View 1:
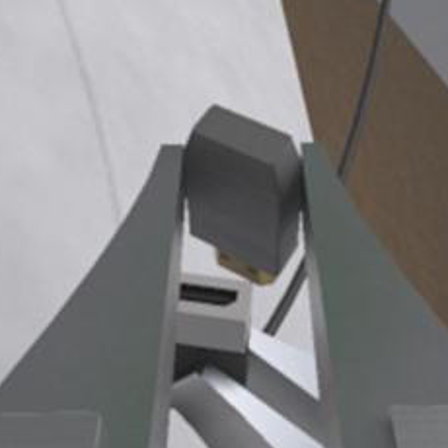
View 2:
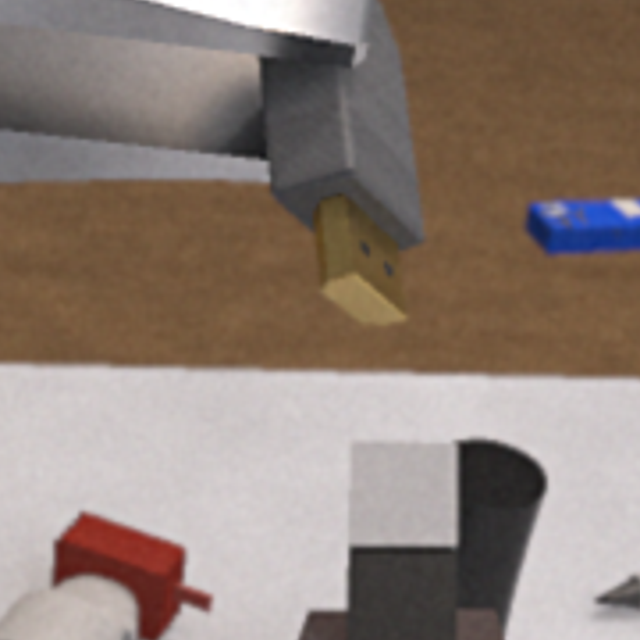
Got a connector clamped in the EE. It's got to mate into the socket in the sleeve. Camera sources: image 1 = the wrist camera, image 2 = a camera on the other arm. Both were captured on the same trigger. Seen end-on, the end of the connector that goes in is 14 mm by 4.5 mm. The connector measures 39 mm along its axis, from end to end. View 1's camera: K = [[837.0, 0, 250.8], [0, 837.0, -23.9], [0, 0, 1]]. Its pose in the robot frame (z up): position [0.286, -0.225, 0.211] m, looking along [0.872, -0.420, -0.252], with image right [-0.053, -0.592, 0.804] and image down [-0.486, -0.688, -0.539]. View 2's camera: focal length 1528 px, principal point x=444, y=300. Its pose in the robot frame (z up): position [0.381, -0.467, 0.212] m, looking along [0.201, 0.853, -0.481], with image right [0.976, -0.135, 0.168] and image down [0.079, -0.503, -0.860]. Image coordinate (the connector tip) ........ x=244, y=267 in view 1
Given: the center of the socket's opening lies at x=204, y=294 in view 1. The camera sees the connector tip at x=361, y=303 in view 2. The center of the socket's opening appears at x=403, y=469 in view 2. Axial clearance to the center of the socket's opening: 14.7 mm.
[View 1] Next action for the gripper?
Swing the connector's back end 3° to the right and 7° further from the camera, pivoting on its tip. Turn it 22° anticlockwise, as seen from its back end. Shift the connector 8 mm to the left and 6 mm further from the camera. Then push it straight in.
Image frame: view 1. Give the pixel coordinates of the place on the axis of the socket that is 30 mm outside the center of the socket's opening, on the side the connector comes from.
x=206, y=189
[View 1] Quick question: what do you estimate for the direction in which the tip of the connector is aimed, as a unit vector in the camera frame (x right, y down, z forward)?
[0.01, 0.81, 0.59]
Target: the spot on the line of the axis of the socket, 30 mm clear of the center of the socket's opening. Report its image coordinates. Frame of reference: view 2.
x=406, y=202
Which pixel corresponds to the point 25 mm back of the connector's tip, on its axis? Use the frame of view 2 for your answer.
x=336, y=88
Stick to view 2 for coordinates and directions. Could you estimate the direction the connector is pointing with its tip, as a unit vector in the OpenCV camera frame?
[0.13, 0.91, -0.39]
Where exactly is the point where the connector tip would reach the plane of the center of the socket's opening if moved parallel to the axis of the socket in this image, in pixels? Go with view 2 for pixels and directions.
x=358, y=445
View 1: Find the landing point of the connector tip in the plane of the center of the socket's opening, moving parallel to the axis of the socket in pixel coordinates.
x=241, y=317
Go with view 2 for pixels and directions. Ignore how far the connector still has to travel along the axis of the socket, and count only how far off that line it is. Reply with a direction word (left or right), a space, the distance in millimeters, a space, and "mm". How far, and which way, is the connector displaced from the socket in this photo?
left 5 mm
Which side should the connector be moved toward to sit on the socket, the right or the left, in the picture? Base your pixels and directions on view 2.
right
